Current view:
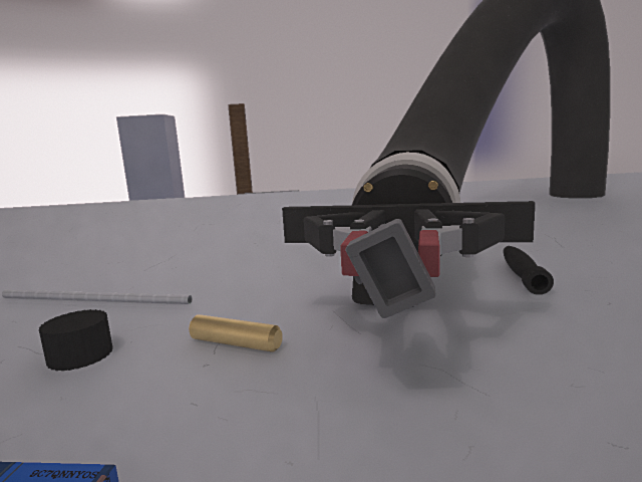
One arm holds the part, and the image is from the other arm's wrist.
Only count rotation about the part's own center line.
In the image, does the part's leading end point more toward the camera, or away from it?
Toward
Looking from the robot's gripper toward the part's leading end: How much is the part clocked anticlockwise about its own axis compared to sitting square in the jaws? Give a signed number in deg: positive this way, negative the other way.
-26
